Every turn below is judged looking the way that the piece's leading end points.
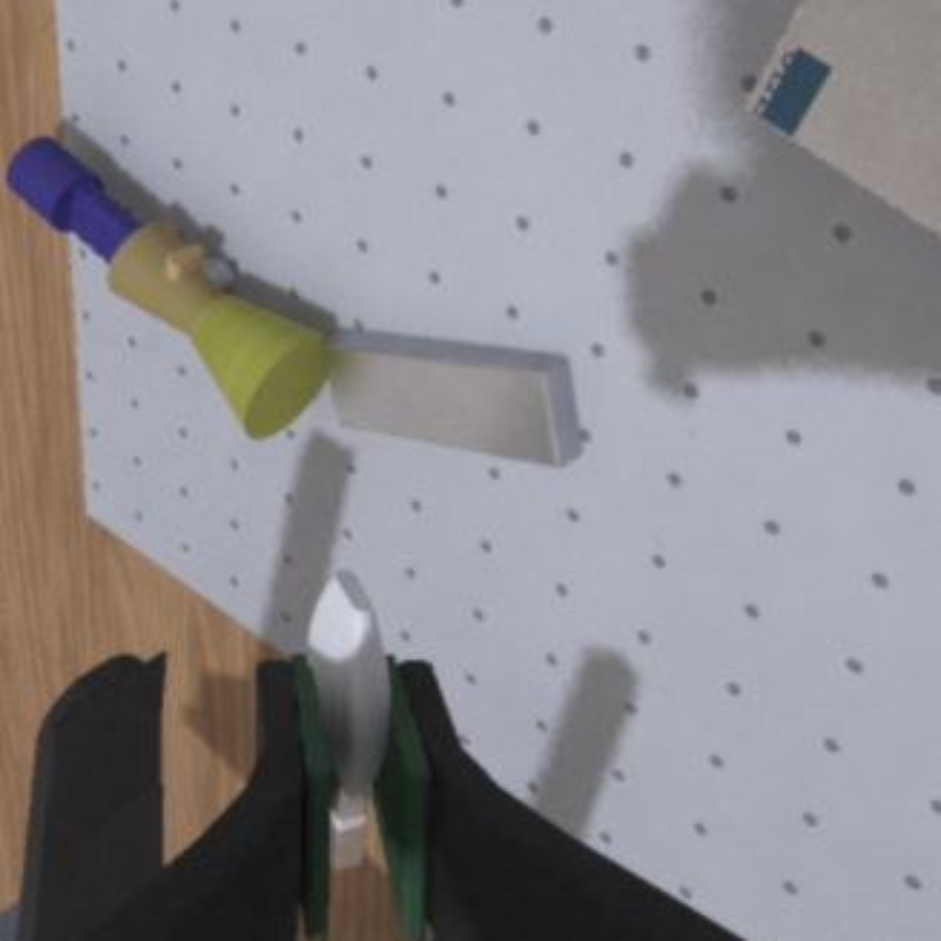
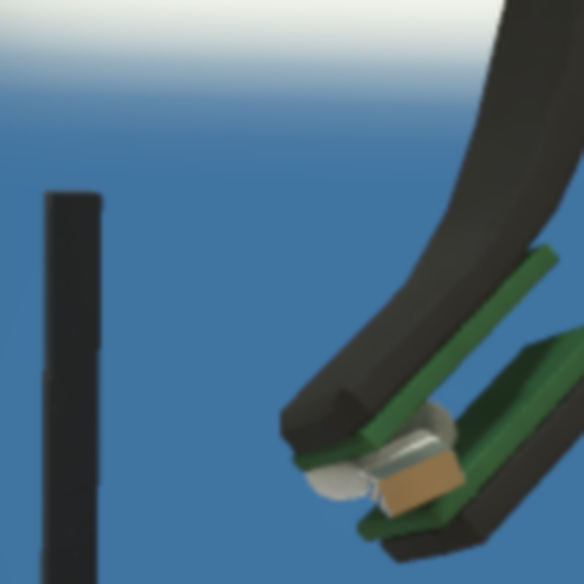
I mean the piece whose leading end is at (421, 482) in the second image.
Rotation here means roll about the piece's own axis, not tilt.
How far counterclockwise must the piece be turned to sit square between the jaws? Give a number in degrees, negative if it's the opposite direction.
-18
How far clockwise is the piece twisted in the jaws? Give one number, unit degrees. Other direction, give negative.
-18
